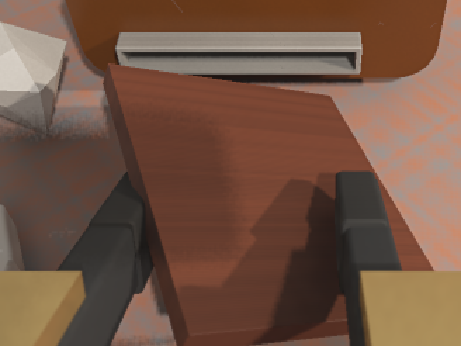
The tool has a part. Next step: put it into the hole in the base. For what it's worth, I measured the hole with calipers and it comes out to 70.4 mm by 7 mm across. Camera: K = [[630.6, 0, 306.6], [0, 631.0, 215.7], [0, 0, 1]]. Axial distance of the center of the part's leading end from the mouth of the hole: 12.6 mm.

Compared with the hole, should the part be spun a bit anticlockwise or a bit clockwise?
anticlockwise
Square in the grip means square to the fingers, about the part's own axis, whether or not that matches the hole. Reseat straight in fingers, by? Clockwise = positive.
-26°
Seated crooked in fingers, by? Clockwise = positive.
+26°
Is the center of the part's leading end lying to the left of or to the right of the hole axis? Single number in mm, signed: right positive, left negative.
-3
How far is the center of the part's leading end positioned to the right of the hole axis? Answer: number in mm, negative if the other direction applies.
-3
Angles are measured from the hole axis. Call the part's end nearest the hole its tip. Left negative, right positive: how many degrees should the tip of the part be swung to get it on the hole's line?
21°
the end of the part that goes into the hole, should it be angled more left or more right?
right
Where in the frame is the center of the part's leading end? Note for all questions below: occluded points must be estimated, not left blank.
[226, 89]
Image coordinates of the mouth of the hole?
[239, 61]
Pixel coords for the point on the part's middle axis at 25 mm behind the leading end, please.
[253, 148]
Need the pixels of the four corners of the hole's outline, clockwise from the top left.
[121, 52], [356, 52], [355, 70], [126, 70]
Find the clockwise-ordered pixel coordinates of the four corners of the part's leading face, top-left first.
[108, 62], [329, 95], [320, 110], [102, 83]
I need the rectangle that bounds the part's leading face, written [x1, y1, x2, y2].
[102, 62, 329, 110]
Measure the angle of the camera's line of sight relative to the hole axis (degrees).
38°
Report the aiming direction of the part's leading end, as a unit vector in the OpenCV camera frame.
[-0.36, -0.74, 0.56]
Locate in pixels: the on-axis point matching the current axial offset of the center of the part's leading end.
[236, 89]
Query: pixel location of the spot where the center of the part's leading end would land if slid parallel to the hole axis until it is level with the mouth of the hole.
[230, 62]
